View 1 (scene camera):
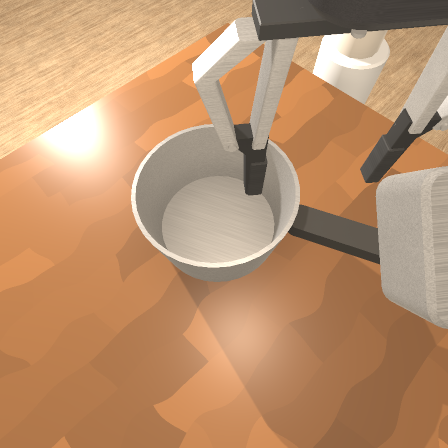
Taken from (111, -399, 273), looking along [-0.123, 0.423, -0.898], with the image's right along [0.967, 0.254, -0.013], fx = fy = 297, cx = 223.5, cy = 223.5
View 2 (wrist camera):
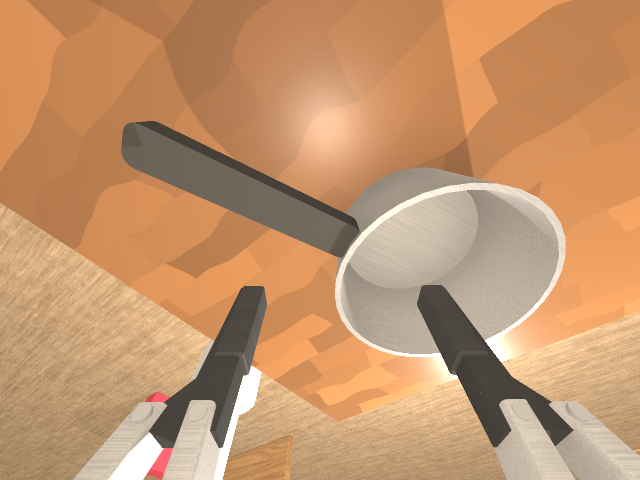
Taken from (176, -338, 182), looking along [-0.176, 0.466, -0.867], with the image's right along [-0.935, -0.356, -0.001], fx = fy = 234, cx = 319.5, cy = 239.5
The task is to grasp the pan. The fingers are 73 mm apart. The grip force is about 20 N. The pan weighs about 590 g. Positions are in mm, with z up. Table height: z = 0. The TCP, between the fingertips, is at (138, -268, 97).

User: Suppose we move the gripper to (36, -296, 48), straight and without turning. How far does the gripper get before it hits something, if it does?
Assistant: About 89 mm

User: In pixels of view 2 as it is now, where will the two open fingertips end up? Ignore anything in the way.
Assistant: (436, 256) and (544, 255)

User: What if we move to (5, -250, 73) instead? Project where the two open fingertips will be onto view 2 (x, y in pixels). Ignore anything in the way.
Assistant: (449, 340) and (553, 340)

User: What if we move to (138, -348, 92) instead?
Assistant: (326, 120) and (542, 119)

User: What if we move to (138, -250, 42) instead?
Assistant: (275, 259) and (376, 258)

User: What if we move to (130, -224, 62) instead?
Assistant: (271, 307) and (375, 307)
